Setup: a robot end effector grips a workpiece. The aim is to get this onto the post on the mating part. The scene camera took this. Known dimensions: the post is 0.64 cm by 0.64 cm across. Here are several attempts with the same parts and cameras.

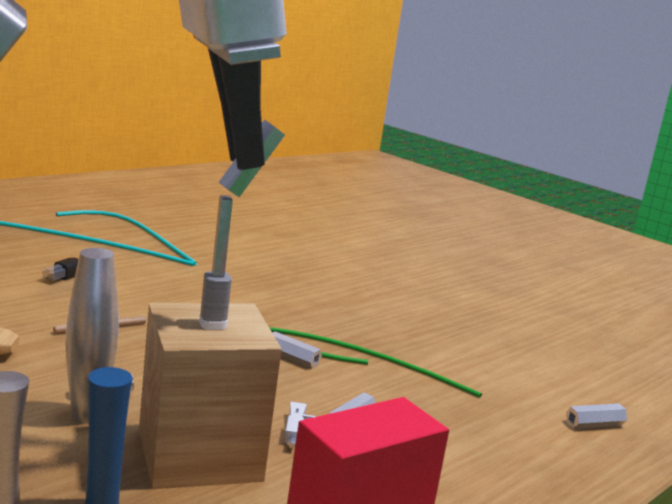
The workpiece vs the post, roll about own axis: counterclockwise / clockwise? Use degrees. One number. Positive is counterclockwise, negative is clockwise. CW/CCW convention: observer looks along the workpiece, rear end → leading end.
10
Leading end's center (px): (229, 189)
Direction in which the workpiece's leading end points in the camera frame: [-0.60, 0.80, 0.05]

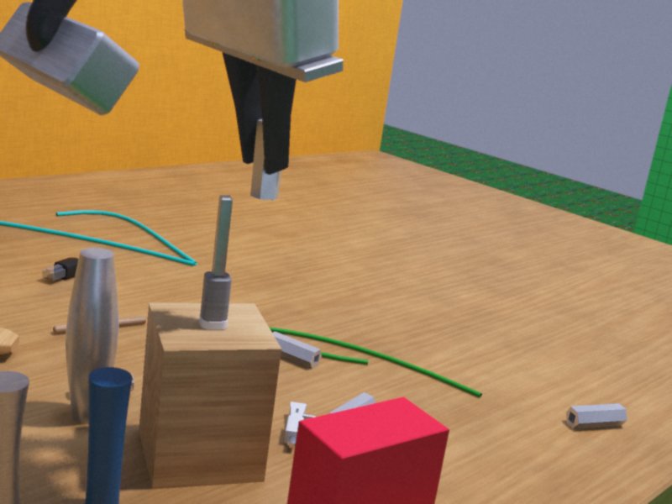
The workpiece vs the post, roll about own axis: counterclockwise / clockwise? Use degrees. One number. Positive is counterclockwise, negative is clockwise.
-1
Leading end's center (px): (264, 197)
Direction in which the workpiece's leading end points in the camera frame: [-0.12, 0.96, 0.25]

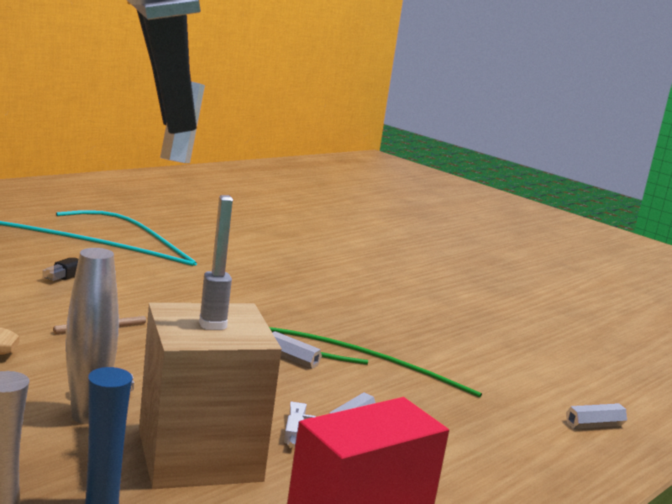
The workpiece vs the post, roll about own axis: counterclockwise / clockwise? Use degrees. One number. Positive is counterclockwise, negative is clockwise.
-1
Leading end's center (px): (174, 160)
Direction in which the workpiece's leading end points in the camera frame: [-0.21, 0.97, 0.10]

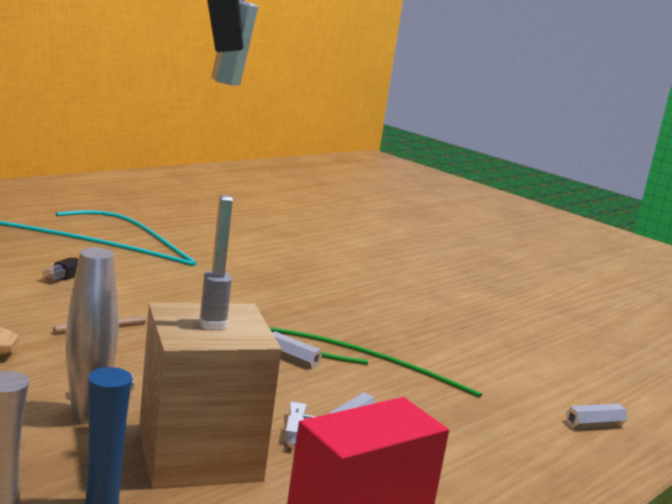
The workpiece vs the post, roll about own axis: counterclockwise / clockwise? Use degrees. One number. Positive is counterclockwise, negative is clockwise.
-20
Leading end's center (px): (225, 81)
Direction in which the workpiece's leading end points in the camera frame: [-0.26, 0.91, 0.32]

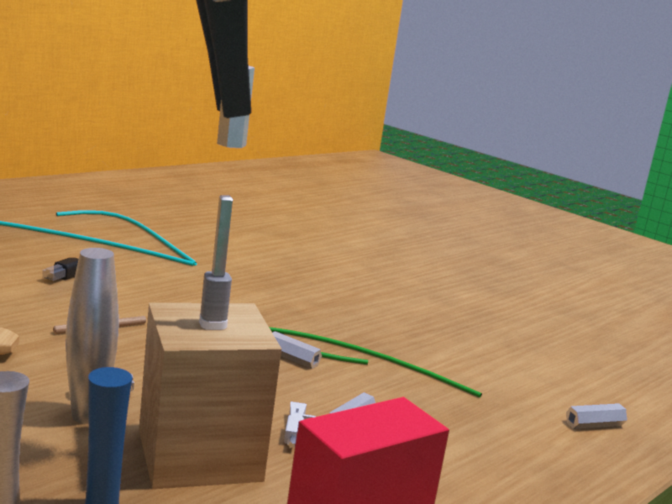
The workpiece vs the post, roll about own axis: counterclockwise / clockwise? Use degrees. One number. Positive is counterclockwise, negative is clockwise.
0
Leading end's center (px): (231, 145)
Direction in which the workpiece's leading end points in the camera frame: [-0.14, 0.94, 0.30]

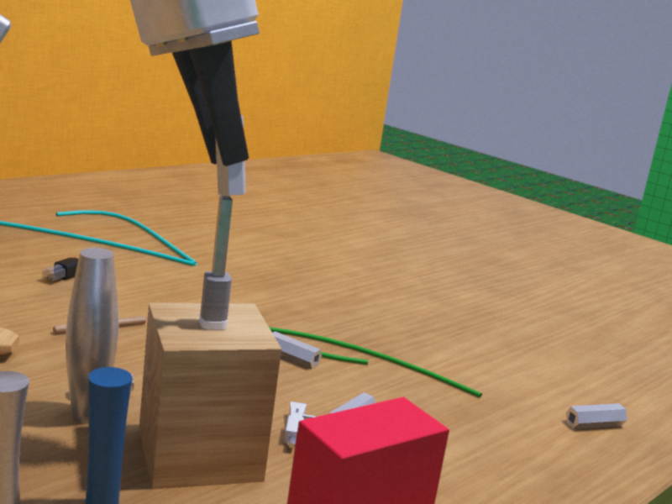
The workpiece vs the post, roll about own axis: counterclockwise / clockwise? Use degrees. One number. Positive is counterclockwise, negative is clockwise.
6
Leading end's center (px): (232, 194)
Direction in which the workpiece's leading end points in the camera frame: [0.02, 0.99, 0.16]
